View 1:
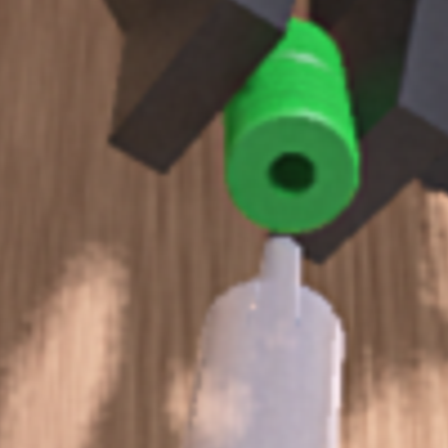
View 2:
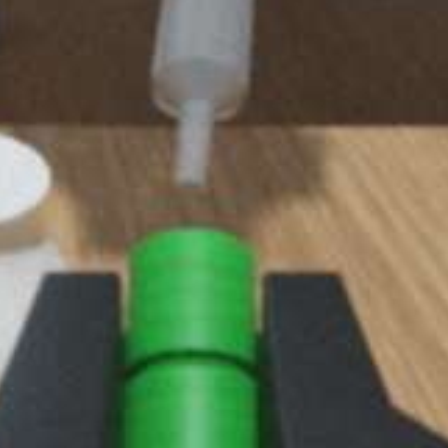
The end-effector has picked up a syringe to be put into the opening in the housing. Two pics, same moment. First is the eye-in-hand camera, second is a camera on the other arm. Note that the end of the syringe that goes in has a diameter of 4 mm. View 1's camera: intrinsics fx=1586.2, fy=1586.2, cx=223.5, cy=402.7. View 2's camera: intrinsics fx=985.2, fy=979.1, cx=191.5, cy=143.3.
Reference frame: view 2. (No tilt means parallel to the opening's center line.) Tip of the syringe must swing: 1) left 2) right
2
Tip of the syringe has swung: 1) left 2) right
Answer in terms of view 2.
1
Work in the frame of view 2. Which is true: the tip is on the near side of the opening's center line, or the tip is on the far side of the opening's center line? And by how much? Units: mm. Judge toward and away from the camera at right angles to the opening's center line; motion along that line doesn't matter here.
Far side, 2.7 mm
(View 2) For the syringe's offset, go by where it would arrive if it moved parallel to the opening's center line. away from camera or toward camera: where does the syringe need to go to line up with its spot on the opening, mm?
toward camera, 2.7 mm
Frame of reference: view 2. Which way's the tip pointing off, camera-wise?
Toward the camera.
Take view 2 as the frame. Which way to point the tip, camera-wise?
Away from the camera.
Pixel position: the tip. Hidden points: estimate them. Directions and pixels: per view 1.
(282, 253)
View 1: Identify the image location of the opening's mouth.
(291, 174)
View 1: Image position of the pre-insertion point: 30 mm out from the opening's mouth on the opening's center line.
(309, 356)
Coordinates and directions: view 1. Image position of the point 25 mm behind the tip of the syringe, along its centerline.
(262, 422)
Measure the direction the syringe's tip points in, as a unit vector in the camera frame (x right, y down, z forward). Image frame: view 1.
[0.09, -0.56, 0.82]
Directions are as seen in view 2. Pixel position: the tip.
(188, 189)
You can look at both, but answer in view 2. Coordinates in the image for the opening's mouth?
(192, 259)
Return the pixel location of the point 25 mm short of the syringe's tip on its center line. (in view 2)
(205, 22)
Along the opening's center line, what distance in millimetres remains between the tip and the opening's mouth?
9.9 mm
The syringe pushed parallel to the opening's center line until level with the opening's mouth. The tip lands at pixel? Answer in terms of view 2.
(188, 273)
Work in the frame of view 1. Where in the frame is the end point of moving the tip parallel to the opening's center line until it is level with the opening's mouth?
(277, 199)
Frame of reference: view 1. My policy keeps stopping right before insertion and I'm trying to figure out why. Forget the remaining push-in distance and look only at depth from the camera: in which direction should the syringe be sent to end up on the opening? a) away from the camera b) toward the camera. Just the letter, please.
b
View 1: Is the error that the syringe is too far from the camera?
Yes
